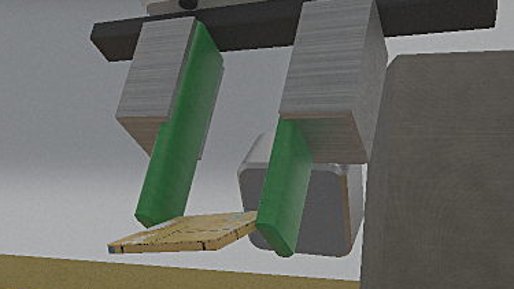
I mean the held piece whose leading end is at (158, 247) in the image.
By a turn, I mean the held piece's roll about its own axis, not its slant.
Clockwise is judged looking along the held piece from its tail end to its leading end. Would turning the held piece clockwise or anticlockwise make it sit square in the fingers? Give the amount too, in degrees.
Anticlockwise, 8°
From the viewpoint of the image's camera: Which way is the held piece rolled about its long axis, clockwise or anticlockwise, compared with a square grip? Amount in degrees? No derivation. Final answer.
Anticlockwise, 8°
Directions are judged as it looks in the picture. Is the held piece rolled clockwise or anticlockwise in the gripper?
Anticlockwise
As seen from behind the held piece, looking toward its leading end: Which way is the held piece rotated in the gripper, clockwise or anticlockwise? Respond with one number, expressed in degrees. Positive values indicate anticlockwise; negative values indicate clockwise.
-8
